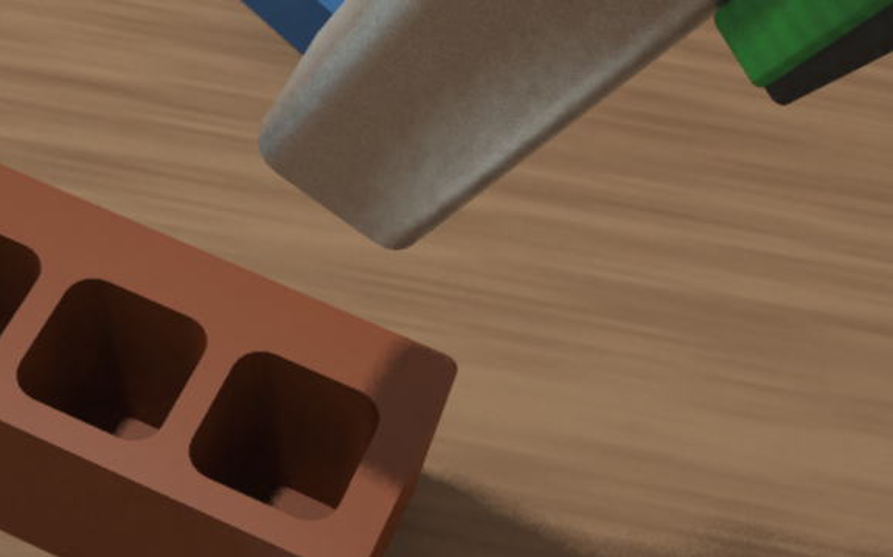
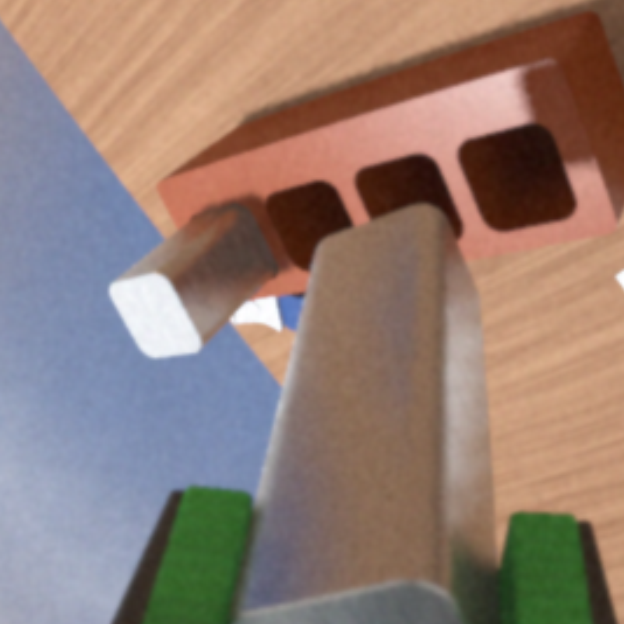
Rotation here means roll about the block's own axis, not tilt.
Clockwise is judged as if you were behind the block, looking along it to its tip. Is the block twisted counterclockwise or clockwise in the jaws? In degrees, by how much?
counterclockwise, 26.2°
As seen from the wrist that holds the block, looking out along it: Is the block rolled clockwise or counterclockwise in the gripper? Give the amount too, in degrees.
counterclockwise, 26.2°
